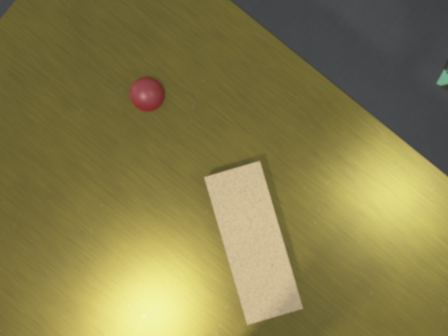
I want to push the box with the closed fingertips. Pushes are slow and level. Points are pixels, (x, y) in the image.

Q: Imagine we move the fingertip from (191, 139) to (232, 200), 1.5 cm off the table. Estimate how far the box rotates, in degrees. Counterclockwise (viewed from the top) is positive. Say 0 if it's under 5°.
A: 0
